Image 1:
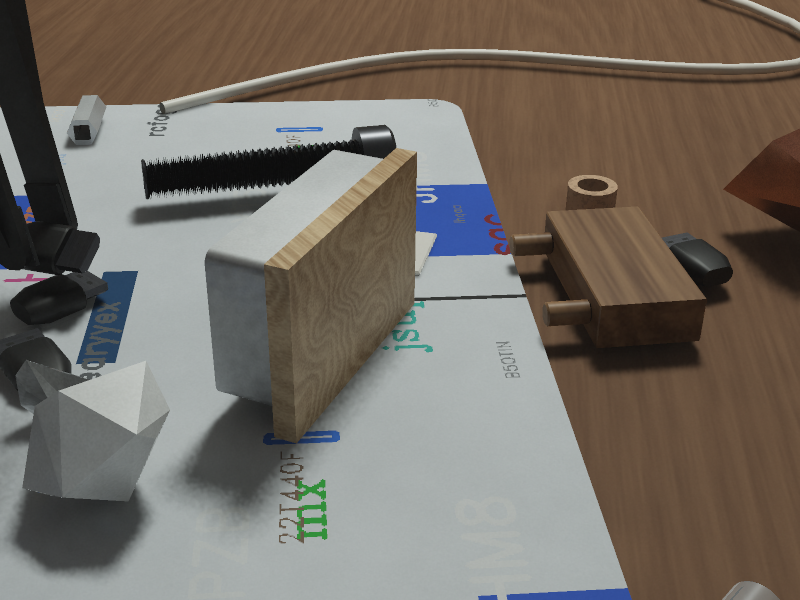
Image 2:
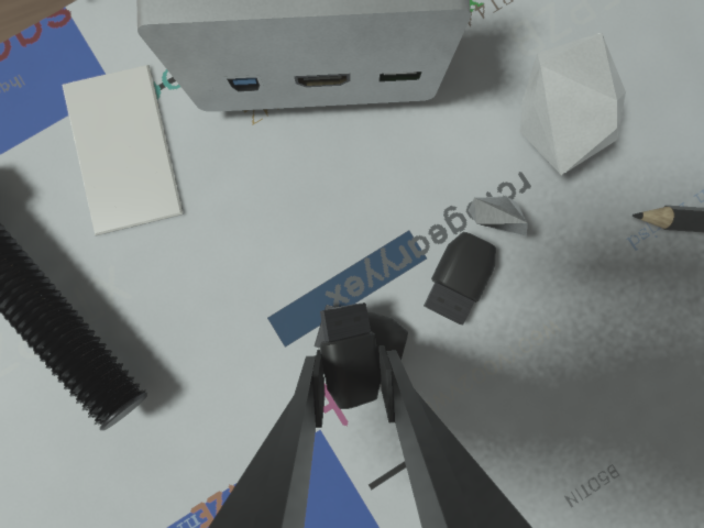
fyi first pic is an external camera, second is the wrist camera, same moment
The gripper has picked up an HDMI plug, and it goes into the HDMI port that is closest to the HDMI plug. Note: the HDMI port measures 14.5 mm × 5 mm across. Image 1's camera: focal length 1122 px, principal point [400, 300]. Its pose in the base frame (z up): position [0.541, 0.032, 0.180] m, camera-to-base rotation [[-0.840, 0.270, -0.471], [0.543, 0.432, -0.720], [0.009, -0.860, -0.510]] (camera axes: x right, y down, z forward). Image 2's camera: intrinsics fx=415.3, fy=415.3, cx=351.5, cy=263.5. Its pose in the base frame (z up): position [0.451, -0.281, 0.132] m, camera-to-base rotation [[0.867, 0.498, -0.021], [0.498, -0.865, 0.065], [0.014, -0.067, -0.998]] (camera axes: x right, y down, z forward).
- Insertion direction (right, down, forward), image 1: [0.91, 0.21, -0.34]

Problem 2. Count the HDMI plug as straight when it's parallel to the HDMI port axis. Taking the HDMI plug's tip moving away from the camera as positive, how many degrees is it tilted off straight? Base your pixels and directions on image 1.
5°
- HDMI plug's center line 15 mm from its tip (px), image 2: [350, 357]
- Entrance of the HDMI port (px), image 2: [322, 80]
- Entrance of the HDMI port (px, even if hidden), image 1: [277, 285]

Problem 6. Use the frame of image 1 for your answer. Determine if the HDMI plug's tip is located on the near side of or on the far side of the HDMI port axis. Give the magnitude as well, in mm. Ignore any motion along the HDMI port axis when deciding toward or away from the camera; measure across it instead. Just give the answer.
0.8 mm to the far side

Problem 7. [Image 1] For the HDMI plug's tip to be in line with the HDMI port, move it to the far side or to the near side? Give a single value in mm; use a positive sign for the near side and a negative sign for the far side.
0.8
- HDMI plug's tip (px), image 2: [341, 306]
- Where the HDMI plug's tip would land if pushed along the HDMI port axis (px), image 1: [275, 299]

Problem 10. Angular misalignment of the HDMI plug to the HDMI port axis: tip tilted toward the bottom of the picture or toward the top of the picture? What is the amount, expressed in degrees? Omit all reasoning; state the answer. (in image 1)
4° up

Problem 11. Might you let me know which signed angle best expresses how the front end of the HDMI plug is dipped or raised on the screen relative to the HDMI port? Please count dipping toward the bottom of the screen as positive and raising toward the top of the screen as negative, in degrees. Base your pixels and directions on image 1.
-4°
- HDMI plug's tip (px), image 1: [91, 254]
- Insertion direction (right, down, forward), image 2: [-0.06, -1.00, 0.07]
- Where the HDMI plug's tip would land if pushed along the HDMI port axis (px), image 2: [328, 86]
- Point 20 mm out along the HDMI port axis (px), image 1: [219, 272]
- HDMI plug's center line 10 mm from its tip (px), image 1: [63, 250]
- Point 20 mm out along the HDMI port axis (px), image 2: [326, 146]
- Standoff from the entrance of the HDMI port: 66.9 mm

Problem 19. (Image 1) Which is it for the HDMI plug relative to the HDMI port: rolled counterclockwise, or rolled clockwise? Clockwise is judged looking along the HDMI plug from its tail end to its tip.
Clockwise

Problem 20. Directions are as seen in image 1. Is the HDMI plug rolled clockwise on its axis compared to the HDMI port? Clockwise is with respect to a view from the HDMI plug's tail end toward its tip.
Yes

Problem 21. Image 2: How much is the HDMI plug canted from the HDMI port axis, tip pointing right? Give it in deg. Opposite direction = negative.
-6
